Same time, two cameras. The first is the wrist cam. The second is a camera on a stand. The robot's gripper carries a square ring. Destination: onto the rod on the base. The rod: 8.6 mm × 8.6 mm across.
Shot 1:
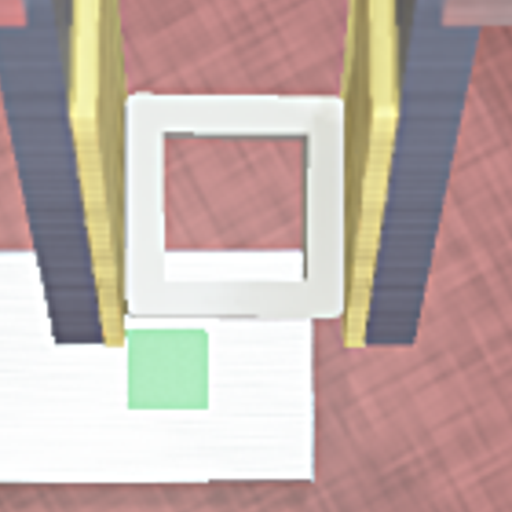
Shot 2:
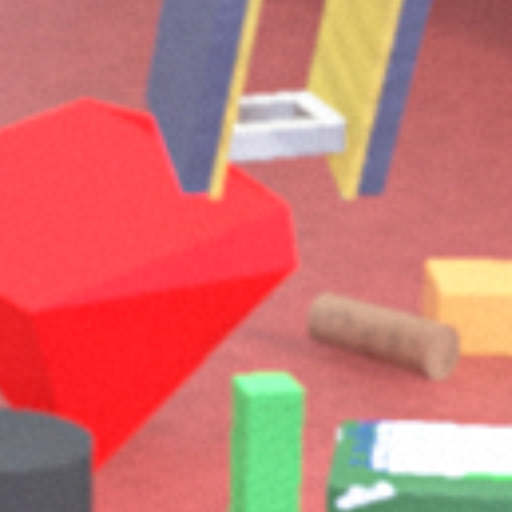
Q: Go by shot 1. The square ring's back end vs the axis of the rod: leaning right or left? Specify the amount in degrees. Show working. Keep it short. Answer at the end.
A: Leading end at (231, 211)
10 mm back along its center line: (242, 200)
If it were straight, that would be at (235, 200)
The difference has a component of 6.8 px right
At about 12.44 px/mm, that's 6.8 / 12.44 = 0.5 mm
Its back end leans asin(0.5 / 10) = 3° that way, so its leading end points left
Answer: Right, 3°
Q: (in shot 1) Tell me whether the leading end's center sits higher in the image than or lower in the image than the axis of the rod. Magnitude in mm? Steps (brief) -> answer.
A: Leading end at (231, 211), rod at (167, 369)
Gap along the axis ≈ 40.4 mm
Pushed straight on, it lands at (216, 247)
Its miss has a component of 121.6 px up in the image
Scale that way ≈ 9.51 px/mm
Offset = 121.6 / 9.51 = 12.8 mm
Answer: Higher, 12.8 mm
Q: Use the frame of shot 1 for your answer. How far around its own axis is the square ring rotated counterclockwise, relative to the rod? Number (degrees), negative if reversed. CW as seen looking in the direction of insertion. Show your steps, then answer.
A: Across its leading end, its midline runs from (124, 210) to (336, 212)
Matched to the rod, that would run from (124, 211) to (336, 212)
So it's rolled about 0°
Answer: 0
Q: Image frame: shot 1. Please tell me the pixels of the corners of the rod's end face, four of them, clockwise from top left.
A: (126, 328), (207, 327), (207, 409), (126, 410)
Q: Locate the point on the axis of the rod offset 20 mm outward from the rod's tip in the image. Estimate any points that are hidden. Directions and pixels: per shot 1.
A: (168, 366)
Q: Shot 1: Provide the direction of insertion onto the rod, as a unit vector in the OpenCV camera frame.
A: [-0.04, -0.10, 0.99]
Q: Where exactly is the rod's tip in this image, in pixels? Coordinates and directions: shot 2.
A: (268, 383)
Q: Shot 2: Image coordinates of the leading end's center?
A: (267, 142)
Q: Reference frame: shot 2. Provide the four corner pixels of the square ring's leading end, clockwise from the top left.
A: (189, 132), (308, 121), (347, 152), (224, 163)
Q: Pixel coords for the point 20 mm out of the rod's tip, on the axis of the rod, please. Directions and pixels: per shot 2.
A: (271, 255)
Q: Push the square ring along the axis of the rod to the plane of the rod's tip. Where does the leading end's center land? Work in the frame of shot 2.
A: (259, 411)
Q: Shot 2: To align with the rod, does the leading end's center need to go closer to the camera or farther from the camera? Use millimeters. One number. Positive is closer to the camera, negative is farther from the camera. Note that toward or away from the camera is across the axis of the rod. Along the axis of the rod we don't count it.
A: -13.8
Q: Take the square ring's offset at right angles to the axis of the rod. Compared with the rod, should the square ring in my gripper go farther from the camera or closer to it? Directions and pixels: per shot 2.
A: It should go farther from the camera.
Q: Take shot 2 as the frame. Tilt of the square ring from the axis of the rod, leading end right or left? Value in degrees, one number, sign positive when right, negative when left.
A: 3
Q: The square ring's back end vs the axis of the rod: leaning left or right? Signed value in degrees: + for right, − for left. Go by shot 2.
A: -3
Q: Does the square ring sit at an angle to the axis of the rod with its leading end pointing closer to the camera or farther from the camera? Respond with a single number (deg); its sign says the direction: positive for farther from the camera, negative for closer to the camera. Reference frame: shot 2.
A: 1
